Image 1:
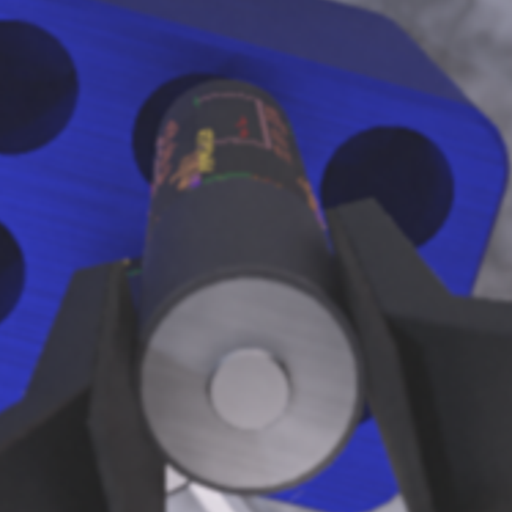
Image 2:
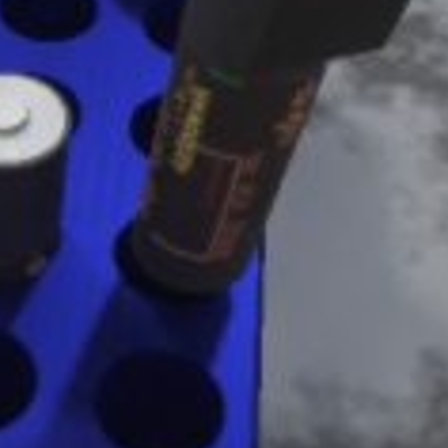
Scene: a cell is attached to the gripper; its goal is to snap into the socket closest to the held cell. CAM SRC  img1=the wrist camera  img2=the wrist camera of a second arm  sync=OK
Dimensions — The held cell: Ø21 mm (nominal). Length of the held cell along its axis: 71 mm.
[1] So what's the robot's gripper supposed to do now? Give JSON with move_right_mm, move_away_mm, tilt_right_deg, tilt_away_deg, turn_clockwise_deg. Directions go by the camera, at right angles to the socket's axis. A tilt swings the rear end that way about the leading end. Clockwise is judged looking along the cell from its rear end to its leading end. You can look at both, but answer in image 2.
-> {"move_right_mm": -2.6, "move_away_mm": 2.8, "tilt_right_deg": -1, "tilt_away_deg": -3, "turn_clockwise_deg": 0}
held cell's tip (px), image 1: (226, 147)
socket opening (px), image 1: (200, 140)
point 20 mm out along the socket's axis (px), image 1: (205, 187)
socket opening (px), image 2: (173, 256)
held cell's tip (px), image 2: (191, 246)
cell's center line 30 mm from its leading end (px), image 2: (231, 117)
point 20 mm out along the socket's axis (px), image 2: (191, 181)
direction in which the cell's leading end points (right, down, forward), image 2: [-0.05, 0.58, 0.81]
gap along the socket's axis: 7 mm
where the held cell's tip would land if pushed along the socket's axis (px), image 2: (184, 271)
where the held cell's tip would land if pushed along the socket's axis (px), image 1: (223, 131)
